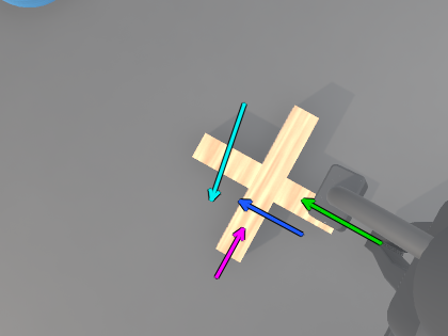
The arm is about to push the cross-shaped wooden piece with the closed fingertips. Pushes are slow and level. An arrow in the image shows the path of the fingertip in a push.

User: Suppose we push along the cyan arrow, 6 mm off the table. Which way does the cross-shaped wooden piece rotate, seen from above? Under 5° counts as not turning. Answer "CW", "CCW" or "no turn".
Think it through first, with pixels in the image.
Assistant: The push goes from (244, 104) to (211, 199).
In the image, it goes mostly down.
The center of mass is at (267, 183).
The push's line passes left of the center of mass.
Pushing down, left of the center of mass, turns it counterclockwise.
Answer: CCW
